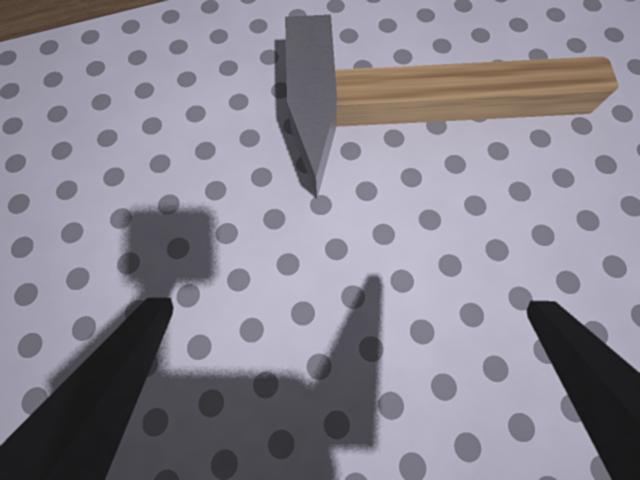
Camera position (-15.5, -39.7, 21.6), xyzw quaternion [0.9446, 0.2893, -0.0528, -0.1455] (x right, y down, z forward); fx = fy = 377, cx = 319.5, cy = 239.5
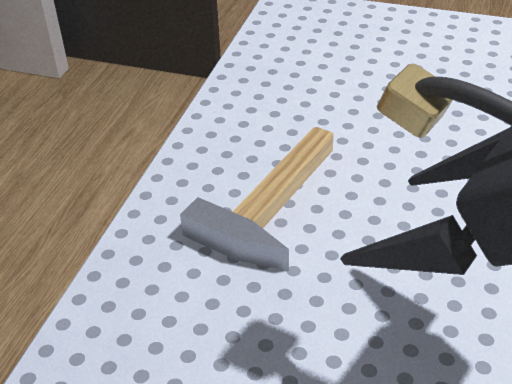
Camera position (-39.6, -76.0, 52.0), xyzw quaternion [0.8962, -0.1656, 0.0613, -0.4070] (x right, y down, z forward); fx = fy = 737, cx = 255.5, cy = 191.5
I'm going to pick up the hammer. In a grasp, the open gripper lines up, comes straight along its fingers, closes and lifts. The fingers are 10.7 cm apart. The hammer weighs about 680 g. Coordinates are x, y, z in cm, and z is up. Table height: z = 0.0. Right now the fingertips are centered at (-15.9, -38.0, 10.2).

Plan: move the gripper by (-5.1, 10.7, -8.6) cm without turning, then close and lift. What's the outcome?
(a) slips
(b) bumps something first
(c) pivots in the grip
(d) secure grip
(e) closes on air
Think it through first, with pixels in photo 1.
Open fingertips: (278, 131) and (453, 132)
Their height above the table: 1.6 cm
Way in: clear.
The fingers overlap it by 2.4 cm from their tips.
Width at the pads: 2.4 cm
Once gripped, the pads press on it about 15° from head-on.
Weight: about 680 g
Center of mass: (326, 91)
That's more twist than the pads can resist.
Answer: c
